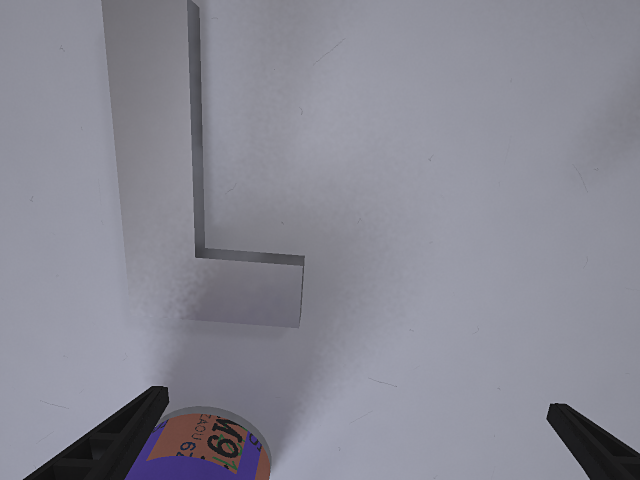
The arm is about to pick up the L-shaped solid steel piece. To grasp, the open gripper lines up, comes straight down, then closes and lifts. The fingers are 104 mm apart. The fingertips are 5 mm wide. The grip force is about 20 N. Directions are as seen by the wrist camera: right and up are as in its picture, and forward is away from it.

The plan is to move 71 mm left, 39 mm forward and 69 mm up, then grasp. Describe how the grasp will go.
It's held firmly, and lifts cleanly.

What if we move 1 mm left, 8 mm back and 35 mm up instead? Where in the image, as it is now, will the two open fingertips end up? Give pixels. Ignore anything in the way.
(152, 270) and (565, 285)

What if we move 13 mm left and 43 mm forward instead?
(180, 348) and (444, 359)

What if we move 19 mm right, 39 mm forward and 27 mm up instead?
(259, 281) and (532, 292)
